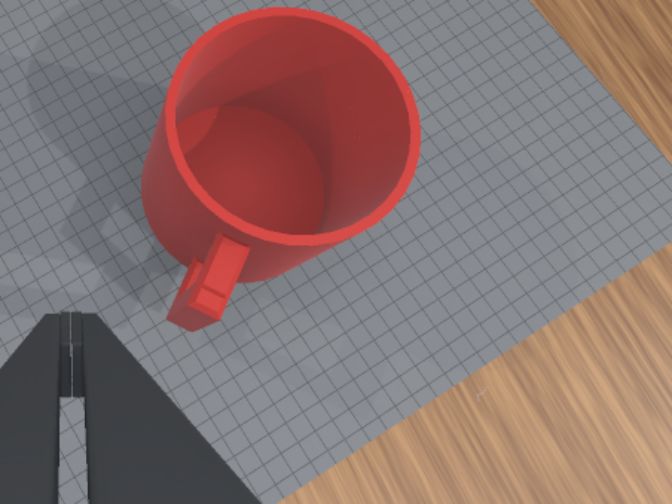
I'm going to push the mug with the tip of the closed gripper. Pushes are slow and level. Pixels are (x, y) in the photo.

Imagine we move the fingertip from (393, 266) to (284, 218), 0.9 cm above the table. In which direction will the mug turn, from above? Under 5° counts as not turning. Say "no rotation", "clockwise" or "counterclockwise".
no rotation

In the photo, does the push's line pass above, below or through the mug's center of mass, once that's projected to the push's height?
Through it

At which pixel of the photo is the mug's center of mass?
(249, 177)

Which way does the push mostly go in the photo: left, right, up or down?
left
